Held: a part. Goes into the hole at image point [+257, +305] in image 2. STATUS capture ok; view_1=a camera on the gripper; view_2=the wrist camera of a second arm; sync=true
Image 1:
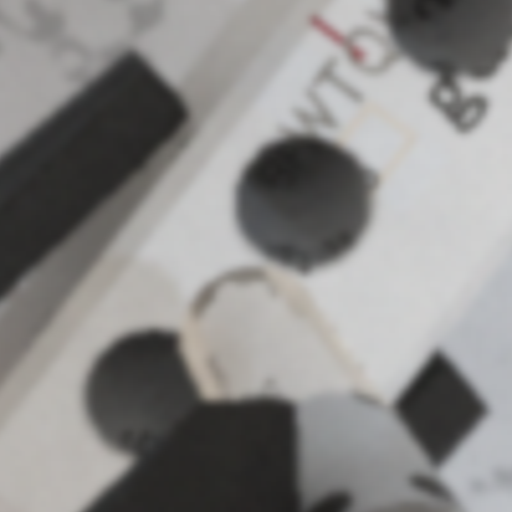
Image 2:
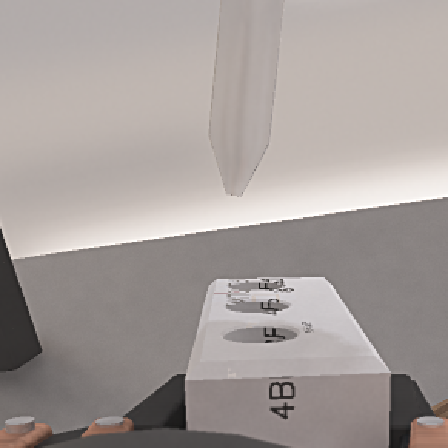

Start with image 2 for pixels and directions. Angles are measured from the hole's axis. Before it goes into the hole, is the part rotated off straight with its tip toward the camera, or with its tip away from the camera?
It's rotated with its tip toward the camera.
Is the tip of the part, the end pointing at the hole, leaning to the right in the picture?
No
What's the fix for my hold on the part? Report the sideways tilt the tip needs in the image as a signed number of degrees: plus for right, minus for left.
7°
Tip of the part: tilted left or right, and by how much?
Left by 7°
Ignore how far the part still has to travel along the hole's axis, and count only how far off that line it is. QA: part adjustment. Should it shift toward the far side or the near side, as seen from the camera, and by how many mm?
Far side, 7.7 mm
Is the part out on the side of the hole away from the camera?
No
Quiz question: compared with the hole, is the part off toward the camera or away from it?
Toward it
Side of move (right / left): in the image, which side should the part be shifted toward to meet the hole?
Right
